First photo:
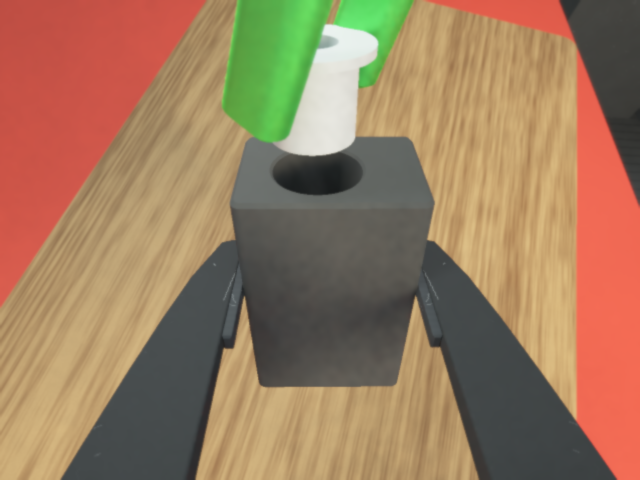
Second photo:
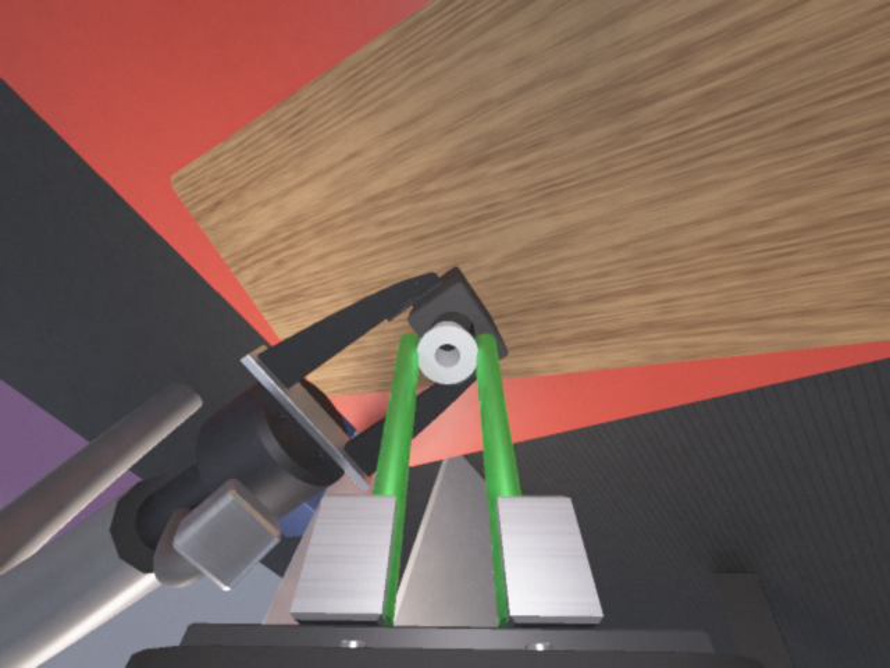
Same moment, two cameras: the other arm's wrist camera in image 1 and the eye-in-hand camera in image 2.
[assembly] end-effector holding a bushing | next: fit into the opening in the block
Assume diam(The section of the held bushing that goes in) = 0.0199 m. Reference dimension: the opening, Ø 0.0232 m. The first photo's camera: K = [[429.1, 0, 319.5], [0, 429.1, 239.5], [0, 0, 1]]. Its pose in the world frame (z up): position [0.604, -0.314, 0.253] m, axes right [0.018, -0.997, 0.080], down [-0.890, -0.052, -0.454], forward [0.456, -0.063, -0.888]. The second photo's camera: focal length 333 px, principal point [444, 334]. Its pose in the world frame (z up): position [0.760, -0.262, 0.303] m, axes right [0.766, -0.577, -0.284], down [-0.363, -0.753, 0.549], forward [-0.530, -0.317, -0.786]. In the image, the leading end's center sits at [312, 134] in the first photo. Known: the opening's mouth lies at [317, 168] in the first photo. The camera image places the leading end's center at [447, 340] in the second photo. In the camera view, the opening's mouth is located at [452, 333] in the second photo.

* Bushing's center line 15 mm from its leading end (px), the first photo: [311, 69]
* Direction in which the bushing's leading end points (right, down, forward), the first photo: [0.00, 0.77, 0.64]
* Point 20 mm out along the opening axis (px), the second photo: [453, 346]
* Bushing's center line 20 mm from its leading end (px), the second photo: [447, 355]
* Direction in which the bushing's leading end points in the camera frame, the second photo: [0.01, -0.30, 0.95]
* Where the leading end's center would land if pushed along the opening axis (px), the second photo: [447, 334]
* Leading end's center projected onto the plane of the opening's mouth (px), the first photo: [313, 173]
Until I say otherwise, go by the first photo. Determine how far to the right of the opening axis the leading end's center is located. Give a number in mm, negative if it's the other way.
-1
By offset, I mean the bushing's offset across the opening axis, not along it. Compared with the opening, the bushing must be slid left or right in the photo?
Right
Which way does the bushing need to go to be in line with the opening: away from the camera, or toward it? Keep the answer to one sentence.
It needs to go away from the camera.
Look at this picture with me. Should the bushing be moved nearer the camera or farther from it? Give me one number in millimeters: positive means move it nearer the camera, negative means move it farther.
-3 mm
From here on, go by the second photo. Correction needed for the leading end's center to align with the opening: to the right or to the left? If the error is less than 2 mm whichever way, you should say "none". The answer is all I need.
Right
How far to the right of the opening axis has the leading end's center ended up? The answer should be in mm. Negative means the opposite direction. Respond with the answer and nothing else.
-3
